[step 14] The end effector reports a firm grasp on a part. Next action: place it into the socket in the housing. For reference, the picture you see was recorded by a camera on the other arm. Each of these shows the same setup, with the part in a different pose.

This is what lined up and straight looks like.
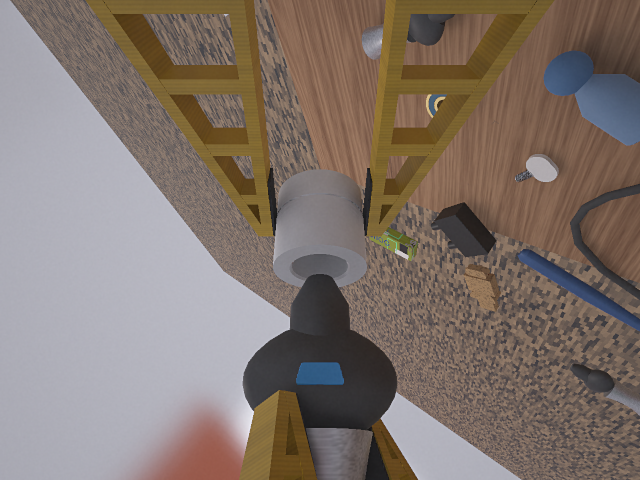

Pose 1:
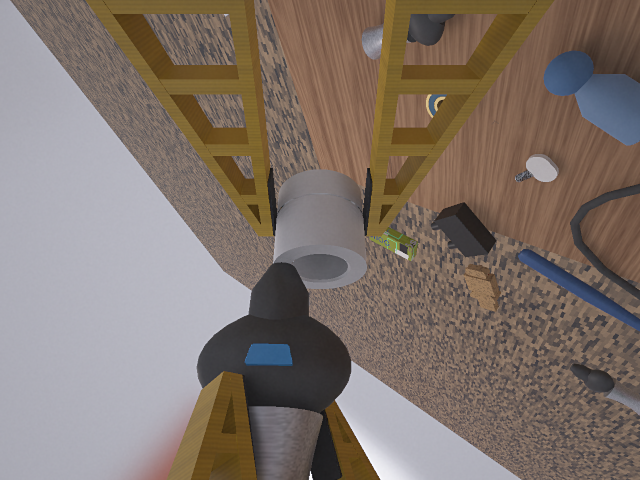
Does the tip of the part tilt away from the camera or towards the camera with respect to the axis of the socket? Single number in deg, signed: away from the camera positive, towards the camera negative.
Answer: 2.1
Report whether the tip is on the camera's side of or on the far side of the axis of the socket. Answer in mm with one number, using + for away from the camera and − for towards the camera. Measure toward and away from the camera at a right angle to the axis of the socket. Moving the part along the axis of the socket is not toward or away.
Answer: 0
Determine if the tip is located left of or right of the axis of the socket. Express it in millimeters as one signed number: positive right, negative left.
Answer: -10
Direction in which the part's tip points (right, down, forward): [0.01, -0.82, 0.57]
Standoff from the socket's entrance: 0 mm

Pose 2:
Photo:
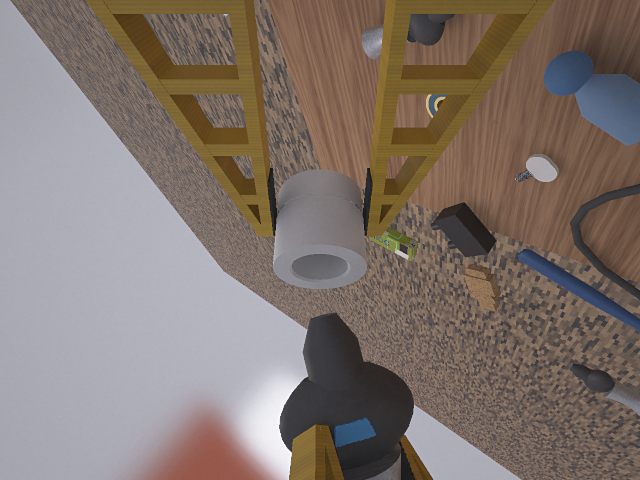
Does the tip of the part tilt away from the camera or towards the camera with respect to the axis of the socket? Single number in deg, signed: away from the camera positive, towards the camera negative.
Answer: -25.7
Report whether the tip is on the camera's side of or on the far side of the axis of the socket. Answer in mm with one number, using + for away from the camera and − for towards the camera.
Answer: 4
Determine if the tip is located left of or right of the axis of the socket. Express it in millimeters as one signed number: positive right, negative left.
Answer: 1
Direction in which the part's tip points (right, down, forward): [-0.24, -0.96, 0.12]
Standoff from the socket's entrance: 11 mm

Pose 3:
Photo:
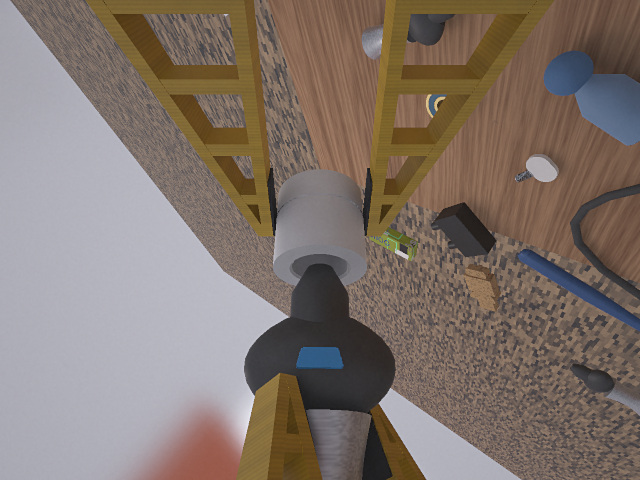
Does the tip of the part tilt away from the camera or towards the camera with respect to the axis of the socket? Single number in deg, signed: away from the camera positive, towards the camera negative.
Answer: 0.1
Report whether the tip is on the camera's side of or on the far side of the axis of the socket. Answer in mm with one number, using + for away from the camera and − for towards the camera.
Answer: 0
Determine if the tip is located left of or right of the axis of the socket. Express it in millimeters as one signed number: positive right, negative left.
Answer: 0
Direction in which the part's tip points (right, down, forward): [0.00, -0.84, 0.54]
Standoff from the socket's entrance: 0 mm
